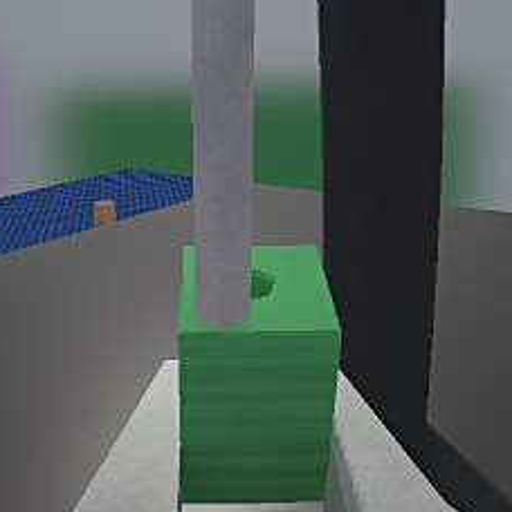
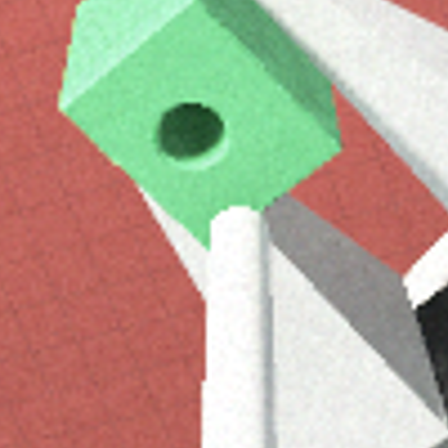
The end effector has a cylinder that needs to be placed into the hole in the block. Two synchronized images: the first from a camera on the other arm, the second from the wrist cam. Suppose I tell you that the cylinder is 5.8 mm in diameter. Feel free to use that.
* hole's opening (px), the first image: (245, 283)
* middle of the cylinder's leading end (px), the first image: (222, 313)
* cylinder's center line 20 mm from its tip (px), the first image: (223, 128)
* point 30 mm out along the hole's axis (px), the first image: (249, 29)
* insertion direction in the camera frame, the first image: [0.00, 0.97, 0.25]
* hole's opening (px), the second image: (191, 136)
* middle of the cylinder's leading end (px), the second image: (240, 233)
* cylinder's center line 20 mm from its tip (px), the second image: (240, 348)
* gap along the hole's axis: 2.1 mm
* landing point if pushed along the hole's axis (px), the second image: (239, 222)
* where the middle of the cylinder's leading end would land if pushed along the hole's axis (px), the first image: (222, 330)

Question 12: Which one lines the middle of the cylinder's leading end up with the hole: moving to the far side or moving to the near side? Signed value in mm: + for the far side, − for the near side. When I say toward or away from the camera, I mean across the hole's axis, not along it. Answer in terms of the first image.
10.3

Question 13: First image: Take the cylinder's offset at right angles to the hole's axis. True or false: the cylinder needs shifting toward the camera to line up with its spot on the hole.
False

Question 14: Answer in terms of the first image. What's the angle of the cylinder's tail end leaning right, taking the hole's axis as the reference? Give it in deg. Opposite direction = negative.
0

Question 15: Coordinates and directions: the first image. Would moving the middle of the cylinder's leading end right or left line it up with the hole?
right

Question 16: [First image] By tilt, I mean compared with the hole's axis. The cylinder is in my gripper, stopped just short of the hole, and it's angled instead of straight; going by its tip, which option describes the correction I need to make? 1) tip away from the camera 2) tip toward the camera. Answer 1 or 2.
1

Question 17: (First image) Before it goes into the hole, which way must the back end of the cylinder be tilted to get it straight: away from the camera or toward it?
The back end must be tilted 2° toward the camera.

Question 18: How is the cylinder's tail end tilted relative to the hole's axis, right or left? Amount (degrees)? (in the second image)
left, 1°

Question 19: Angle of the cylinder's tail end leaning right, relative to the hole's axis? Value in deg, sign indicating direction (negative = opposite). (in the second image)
-1
